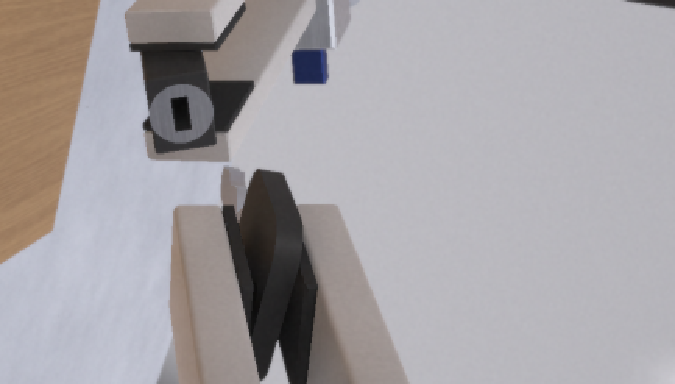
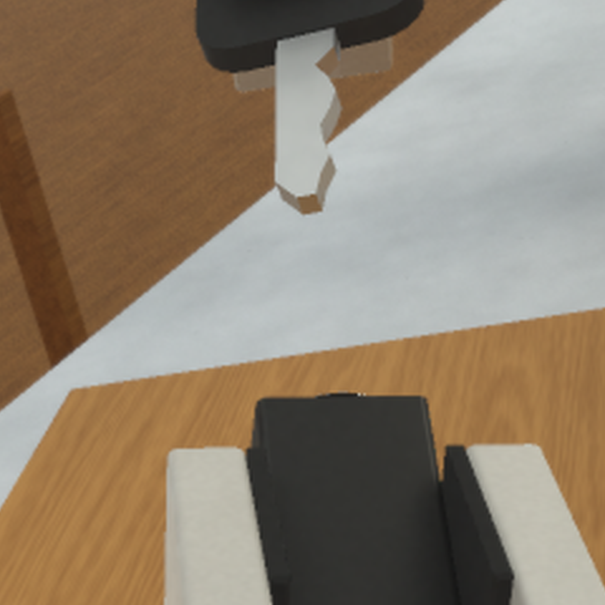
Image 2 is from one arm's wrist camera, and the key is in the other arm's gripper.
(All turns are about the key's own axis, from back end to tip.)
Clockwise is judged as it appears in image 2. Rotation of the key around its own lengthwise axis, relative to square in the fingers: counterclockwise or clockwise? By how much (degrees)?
counterclockwise, 10°

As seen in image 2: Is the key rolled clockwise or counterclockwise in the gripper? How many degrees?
counterclockwise, 10°
